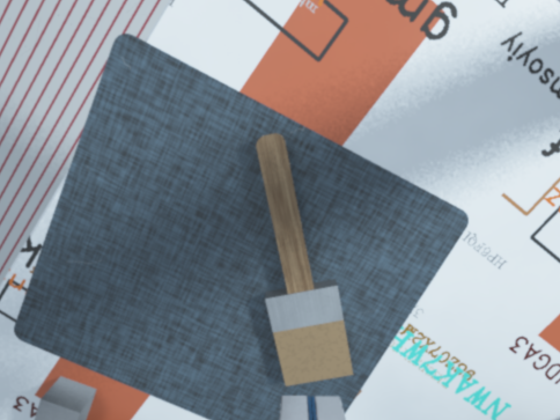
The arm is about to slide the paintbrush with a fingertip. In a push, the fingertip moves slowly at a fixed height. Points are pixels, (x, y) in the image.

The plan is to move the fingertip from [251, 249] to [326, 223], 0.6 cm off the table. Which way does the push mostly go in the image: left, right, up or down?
right

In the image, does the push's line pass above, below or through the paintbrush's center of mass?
Above it

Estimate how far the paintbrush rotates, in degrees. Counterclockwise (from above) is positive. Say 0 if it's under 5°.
-29
